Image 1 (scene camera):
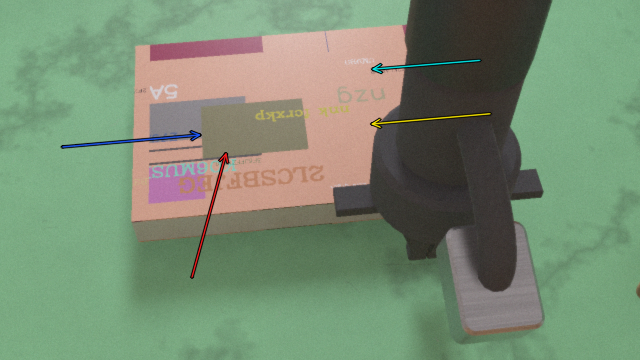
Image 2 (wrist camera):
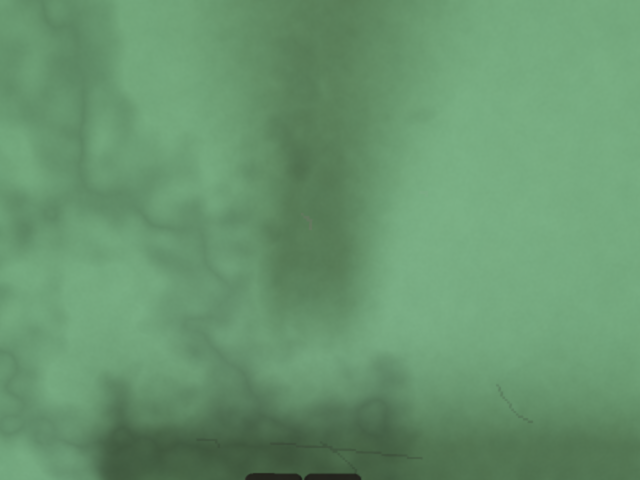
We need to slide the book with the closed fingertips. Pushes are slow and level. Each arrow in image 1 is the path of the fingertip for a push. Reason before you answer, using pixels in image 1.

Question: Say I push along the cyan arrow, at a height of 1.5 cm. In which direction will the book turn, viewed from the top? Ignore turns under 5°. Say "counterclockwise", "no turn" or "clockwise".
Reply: Center of mass: (300, 123)
Path: (479, 60) to (373, 69)
Looking along the push, its line passes 3.6 cm right of the center of mass.
Pushing on the right turns it counterclockwise.
Answer: counterclockwise
